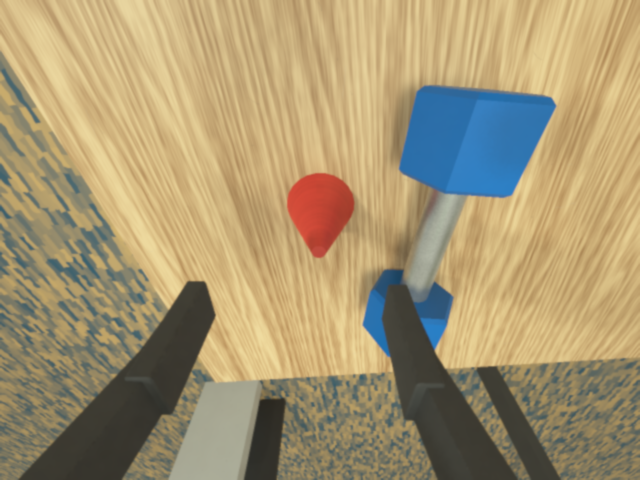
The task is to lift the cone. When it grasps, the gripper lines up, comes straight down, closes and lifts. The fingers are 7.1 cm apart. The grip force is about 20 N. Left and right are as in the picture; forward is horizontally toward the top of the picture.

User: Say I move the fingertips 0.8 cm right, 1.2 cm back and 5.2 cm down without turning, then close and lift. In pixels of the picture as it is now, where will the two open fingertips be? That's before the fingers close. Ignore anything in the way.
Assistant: (261, 250) and (379, 252)

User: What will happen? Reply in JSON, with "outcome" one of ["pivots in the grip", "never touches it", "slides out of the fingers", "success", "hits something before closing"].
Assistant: {"outcome": "never touches it"}
